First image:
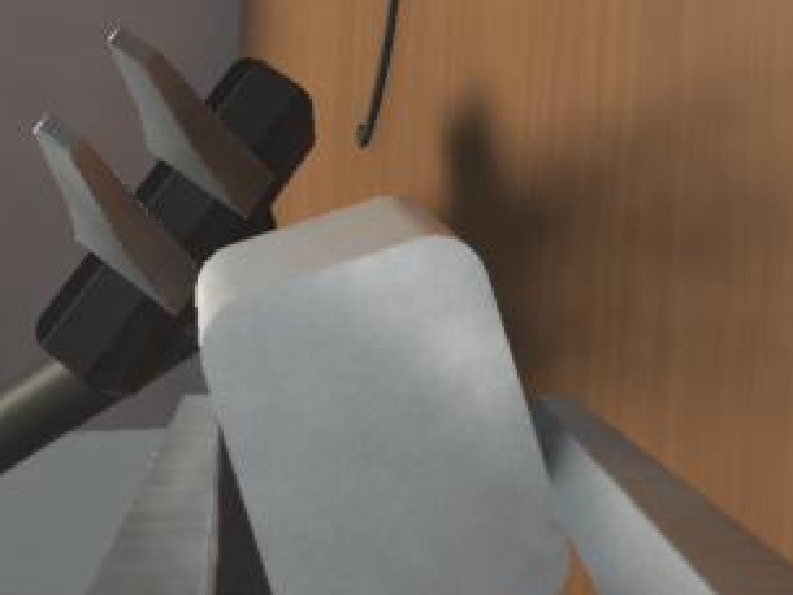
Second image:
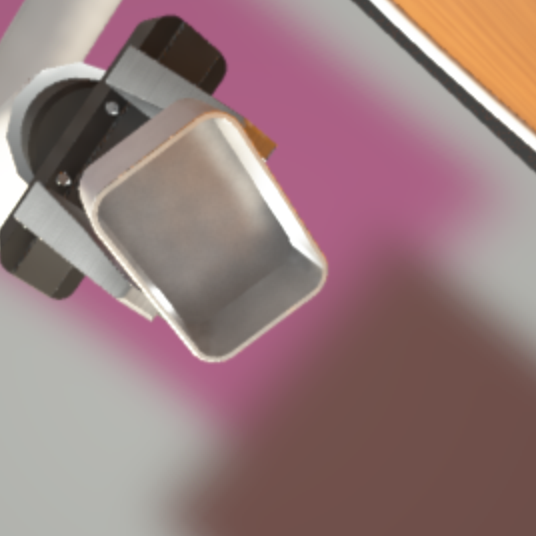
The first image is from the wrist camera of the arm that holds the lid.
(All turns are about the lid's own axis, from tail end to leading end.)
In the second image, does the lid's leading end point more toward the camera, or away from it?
toward
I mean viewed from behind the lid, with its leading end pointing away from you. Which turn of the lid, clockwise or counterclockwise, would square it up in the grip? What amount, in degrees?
17° clockwise
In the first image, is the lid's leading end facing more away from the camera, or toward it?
away
